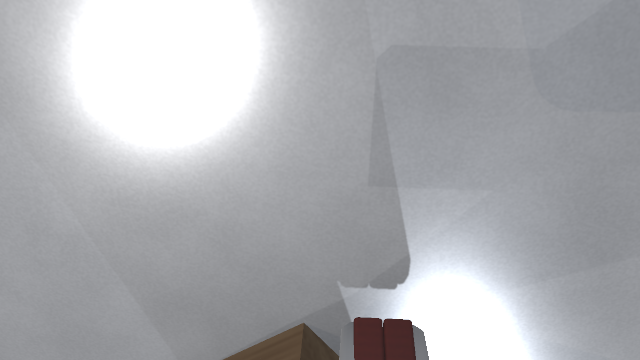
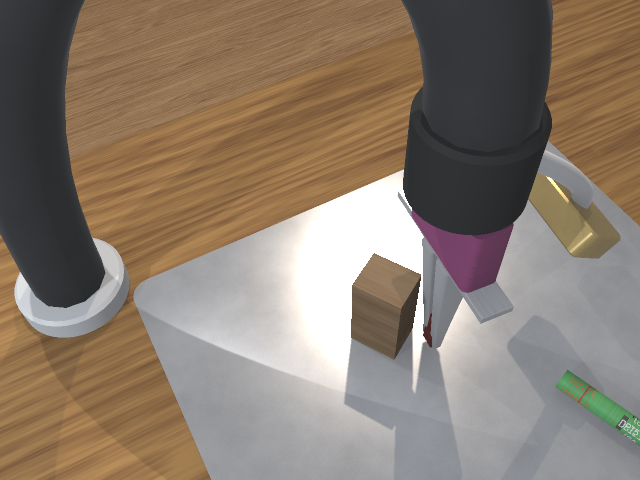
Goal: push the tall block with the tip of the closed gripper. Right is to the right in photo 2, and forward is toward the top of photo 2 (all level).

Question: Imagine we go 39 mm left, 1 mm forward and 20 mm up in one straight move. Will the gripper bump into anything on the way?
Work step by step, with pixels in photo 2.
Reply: Path of the gripper's tip: (431, 339) to (383, 326)
Height above the table: 7 mm to 27 mm
After 6 mm, a finger hits the tall block at (416, 281).
Answer: Yes
